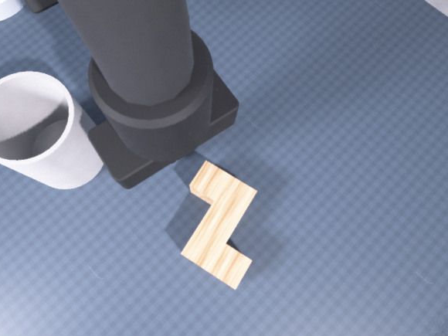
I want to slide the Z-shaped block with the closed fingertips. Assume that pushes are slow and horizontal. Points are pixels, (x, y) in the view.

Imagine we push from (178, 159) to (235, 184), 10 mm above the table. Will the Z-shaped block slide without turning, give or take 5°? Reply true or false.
false
